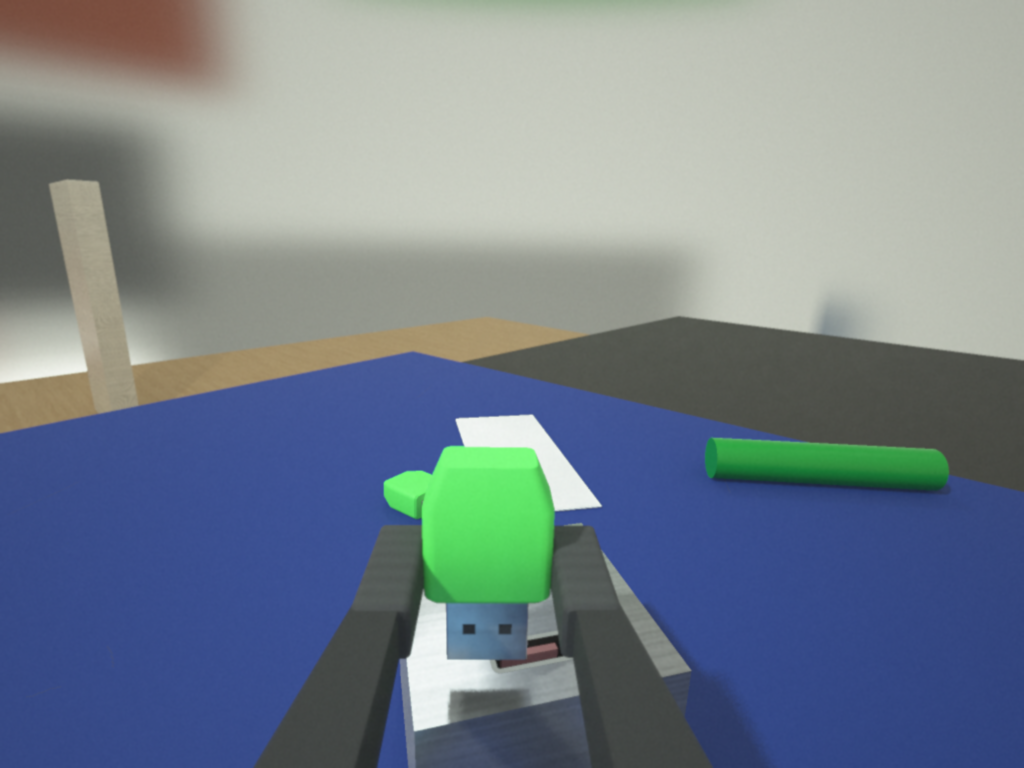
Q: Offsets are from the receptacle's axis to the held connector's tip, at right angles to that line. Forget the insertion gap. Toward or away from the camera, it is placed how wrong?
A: Too much toward the camera
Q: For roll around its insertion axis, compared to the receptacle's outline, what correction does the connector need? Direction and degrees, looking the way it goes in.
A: Counterclockwise 13.2°
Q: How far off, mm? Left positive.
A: 7 mm
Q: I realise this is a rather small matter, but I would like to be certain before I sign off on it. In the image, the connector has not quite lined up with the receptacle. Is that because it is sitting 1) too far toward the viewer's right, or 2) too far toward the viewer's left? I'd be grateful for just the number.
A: 2
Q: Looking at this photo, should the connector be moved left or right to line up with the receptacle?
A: It should be moved right.
